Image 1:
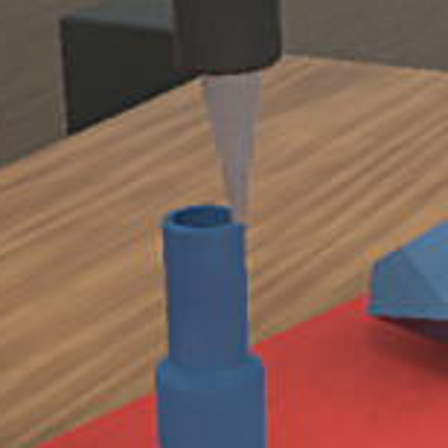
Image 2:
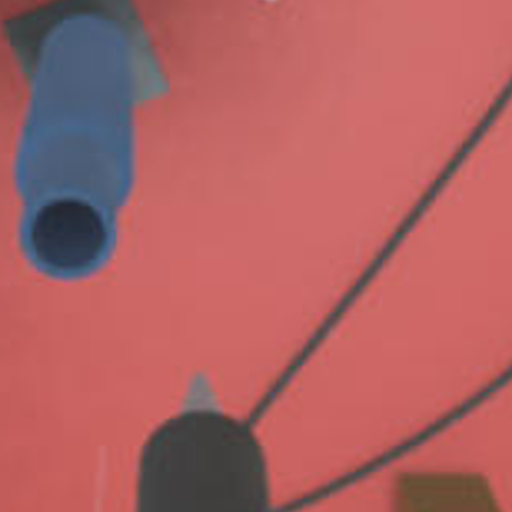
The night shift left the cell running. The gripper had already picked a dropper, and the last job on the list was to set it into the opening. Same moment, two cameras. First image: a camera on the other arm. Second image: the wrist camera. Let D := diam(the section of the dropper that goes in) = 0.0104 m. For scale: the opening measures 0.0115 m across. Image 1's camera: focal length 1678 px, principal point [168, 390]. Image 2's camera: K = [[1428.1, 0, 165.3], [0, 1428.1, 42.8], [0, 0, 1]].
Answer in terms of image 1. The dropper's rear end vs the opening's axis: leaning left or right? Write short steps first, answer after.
Leading end at [239, 221]
30 mm back along its center line: [228, 42]
If it were straight, that would be at [234, 43]
The difference has a component of 5.8 px left
At about 6.34 px/mm, that's 5.8 / 6.34 = 0.9 mm
Its rear end leans asin(0.9 / 30) = 2° that way, so its leading end points right
So: Left
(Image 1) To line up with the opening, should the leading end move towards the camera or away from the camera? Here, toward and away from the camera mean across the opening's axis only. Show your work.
Image 1: leading end at [239, 221], opening at [203, 217]
Image 2: leading end at [199, 378], opening at [68, 234]
Let g be the gap along the axis, d the offset away from image 1's camera, and s the offset to the right in image 1
s ≈ 6.2 mm
In image 1 it looks -1.0 mm out along the axis: 0.94 g + 0.34 d = -1.0
In image 2 it looks 19.4 mm out along the axis: 0.35 g - 0.73 d - 0.58 s = 19.4
Solving: g = 8.8 mm, d = -27.3 mm
So: Away
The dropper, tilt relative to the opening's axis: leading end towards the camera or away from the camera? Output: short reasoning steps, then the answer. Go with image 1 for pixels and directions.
Leading end at [239, 221]
30 mm back along its center line: [228, 42]
If it were straight, that would be at [234, 43]
The difference has a component of 1.3 px away from the camera
At about 1.54 px/mm, that's 1.3 / 1.54 = 0.8 mm
Its rear end leans asin(0.8 / 30) = 2° that way, so its leading end points towards the camera
So: Towards
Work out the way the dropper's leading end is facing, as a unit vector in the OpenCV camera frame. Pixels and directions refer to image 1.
[0.08, 0.91, 0.40]
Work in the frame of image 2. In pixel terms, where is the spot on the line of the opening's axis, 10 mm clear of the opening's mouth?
[65, 258]
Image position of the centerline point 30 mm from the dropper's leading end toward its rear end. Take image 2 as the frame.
[202, 479]
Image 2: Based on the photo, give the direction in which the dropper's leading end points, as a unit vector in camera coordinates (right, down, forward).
[0.01, -0.21, 0.98]
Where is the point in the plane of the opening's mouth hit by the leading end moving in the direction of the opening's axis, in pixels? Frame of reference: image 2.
[196, 353]
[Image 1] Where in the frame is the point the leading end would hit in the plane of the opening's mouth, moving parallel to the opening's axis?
[240, 270]
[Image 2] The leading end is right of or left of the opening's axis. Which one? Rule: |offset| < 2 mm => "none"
Right
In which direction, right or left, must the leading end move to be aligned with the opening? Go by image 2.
Left
